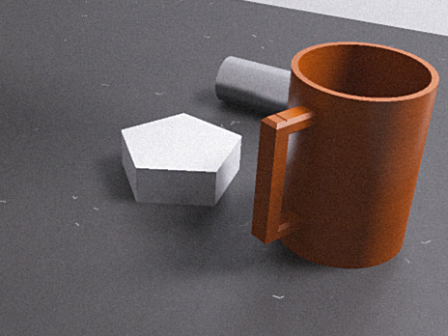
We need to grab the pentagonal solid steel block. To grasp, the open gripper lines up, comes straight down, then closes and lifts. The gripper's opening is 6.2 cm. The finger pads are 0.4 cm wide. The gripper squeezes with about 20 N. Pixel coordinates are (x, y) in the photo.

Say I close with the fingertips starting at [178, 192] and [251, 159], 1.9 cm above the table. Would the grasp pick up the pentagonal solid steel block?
No.
